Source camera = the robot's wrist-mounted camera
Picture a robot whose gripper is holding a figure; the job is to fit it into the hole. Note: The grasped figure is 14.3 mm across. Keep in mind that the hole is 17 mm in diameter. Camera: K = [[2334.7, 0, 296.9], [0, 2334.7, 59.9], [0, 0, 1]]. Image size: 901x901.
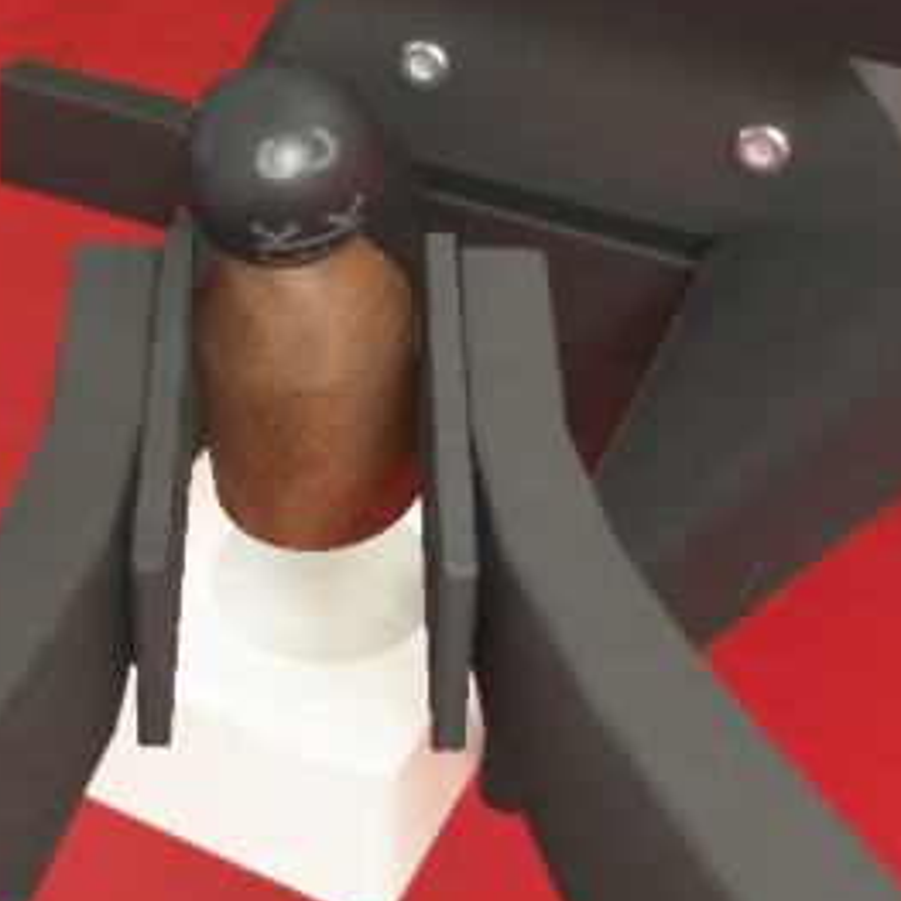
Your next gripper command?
Swing the figure's rear end 6 degrees to the right and 3 degrees away from the viewer, pivoting on its leading end. Move the figure 7.5 mm away from the viewer. Then slide it straight in.
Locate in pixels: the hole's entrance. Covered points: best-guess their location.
(325, 577)
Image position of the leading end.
(320, 475)
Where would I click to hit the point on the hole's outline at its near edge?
(323, 664)
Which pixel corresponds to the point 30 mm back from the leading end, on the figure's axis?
(276, 124)
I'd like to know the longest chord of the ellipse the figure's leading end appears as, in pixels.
197 px
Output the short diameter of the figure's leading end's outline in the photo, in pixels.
144 px
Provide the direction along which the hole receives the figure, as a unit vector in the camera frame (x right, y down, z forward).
[-0.01, 0.84, 0.54]
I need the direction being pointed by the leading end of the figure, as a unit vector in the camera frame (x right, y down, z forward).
[0.09, 0.80, 0.59]
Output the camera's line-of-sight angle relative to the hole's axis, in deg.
45 degrees
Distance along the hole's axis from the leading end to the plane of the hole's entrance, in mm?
17.1 mm
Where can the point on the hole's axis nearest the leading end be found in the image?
(329, 401)
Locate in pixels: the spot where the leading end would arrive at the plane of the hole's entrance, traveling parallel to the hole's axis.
(316, 653)
